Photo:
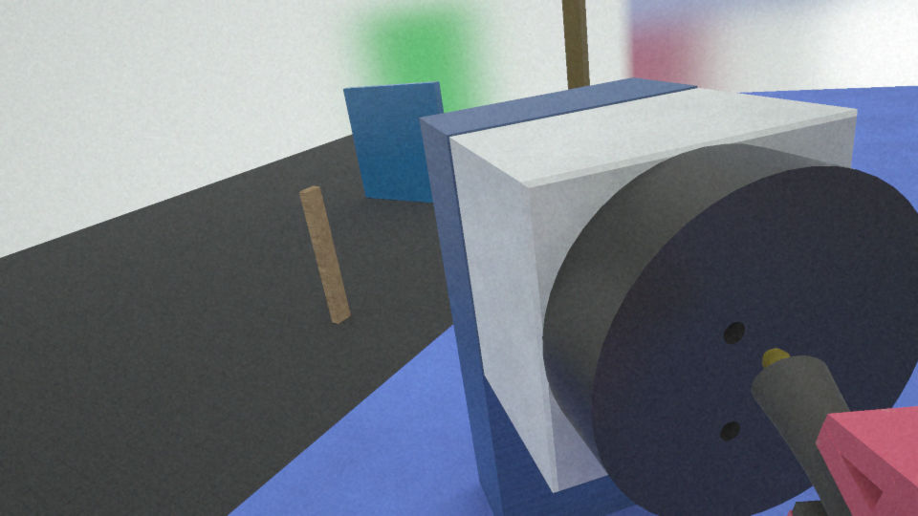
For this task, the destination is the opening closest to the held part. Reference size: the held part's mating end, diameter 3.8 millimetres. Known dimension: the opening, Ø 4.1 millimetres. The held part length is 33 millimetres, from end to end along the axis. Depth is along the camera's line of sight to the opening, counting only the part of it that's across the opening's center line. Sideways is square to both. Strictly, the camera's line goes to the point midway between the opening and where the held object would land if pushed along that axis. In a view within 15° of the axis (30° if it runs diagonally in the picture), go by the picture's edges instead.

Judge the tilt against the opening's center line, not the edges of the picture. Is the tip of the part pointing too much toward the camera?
No
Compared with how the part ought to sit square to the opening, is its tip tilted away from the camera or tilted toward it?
Away from the camera
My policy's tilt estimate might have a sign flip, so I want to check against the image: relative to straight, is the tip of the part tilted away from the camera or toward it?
The tip is tilted away from the camera.
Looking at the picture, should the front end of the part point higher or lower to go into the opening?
lower
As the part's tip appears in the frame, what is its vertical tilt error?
Tip tilted up
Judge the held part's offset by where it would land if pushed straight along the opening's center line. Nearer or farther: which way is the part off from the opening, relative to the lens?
Nearer
